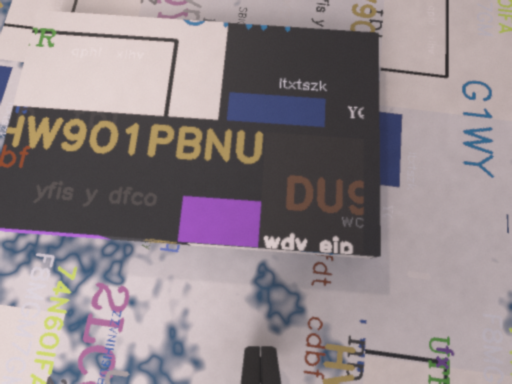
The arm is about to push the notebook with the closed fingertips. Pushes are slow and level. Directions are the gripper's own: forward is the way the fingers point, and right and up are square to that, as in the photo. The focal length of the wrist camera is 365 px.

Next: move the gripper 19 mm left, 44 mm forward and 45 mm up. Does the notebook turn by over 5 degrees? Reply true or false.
false

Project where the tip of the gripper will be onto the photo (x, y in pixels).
(207, 171)

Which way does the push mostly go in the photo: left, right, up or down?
up

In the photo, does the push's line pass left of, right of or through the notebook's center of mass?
Through it

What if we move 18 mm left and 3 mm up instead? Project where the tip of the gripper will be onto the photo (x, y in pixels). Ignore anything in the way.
(205, 348)

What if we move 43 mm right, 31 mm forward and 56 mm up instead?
(395, 157)

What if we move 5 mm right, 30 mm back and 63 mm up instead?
(298, 273)
